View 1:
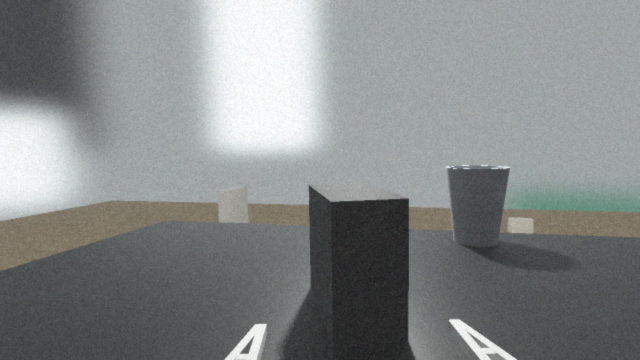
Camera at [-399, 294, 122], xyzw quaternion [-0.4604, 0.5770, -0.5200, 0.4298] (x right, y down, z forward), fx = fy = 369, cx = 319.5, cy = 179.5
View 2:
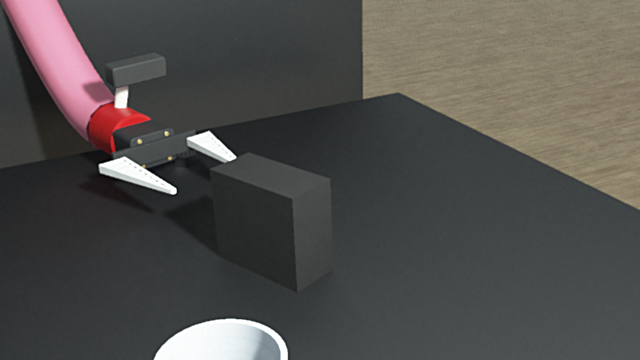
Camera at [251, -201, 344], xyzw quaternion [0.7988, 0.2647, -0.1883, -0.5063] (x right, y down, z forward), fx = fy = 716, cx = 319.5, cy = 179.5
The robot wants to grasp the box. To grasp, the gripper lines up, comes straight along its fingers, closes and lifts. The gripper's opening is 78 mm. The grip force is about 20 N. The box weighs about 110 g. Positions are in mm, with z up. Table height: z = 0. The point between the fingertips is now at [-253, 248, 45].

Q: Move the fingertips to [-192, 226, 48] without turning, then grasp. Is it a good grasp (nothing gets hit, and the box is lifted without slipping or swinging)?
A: No.

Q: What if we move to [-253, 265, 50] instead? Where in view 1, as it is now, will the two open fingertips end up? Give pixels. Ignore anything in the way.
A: [225, 321] and [411, 317]

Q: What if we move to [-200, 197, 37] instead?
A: [346, 288] and [476, 285]

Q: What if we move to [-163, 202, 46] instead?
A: [325, 257] and [437, 254]

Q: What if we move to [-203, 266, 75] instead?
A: [225, 235] and [369, 232]
